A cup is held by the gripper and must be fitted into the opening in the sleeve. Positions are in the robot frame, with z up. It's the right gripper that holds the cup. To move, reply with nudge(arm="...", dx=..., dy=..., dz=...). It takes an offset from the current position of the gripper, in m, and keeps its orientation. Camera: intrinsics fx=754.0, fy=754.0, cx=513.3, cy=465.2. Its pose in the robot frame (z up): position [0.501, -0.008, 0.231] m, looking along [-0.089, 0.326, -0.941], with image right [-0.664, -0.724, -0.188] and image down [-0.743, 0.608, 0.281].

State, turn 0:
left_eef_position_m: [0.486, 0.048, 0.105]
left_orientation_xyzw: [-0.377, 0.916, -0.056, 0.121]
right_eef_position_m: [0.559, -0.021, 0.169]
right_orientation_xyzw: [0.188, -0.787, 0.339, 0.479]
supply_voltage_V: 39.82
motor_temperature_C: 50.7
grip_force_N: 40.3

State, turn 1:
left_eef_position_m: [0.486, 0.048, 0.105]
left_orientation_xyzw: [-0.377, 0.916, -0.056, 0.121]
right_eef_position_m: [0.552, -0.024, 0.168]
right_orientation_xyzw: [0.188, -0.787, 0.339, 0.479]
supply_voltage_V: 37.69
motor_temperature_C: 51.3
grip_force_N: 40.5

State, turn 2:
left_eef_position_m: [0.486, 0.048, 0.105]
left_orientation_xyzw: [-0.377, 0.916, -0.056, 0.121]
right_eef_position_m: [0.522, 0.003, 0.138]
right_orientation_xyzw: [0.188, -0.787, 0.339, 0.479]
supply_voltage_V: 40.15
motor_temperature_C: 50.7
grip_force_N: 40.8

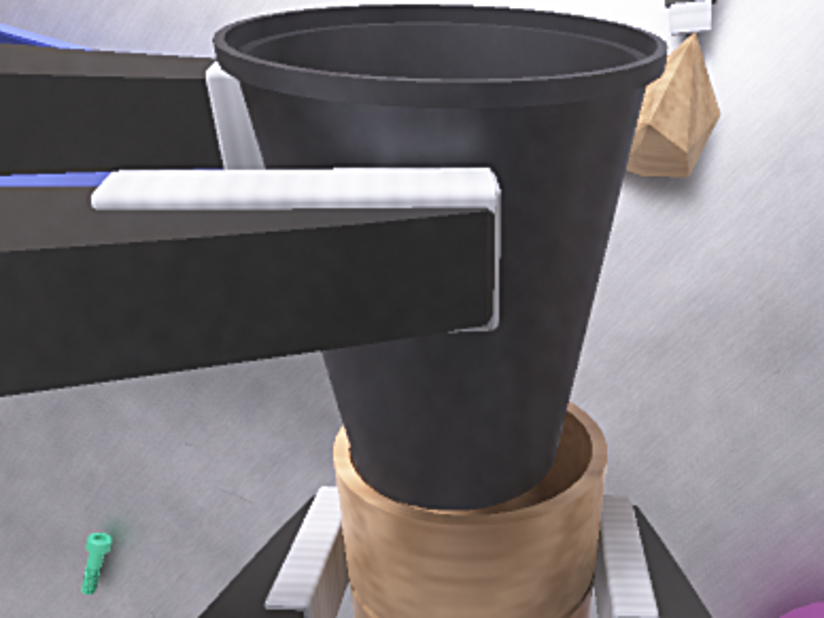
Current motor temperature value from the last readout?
50.7 C
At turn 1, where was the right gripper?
[0.552, -0.024, 0.168]
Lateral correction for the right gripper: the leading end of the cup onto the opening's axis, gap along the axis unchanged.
nudge(arm="right", dx=0.001, dy=-0.002, dz=-0.006)
